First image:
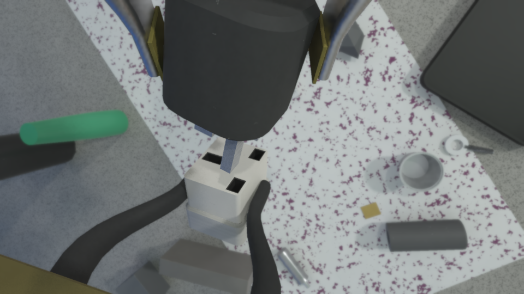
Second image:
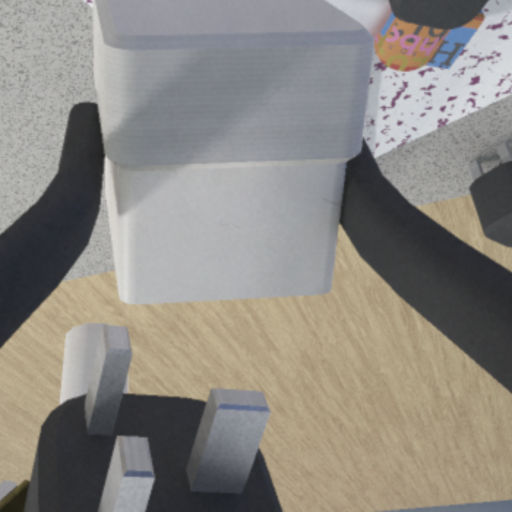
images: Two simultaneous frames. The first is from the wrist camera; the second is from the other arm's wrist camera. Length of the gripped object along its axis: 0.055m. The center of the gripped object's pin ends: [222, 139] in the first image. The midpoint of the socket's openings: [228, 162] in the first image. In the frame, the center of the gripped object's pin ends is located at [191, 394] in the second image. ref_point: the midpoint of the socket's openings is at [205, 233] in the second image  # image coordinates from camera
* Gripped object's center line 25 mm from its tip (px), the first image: [232, 84]
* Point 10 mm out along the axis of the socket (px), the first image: [227, 145]
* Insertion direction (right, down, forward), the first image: [-0.04, 0.79, 0.61]
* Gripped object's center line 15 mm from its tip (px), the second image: [168, 471]
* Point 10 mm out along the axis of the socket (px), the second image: [203, 292]
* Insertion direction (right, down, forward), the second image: [0.00, -0.93, -0.36]
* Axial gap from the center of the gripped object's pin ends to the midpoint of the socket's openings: 2.05 cm
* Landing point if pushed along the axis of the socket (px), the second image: [196, 270]
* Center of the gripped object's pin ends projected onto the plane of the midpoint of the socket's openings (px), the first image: [224, 177]
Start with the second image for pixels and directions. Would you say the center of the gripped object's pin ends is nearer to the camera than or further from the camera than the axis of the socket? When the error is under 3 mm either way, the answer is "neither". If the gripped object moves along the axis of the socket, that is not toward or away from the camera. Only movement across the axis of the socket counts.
Nearer
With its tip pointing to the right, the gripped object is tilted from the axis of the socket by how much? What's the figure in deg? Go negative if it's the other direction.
+11
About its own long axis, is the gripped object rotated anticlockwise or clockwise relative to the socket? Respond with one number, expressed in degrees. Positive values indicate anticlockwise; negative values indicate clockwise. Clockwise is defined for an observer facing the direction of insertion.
-2
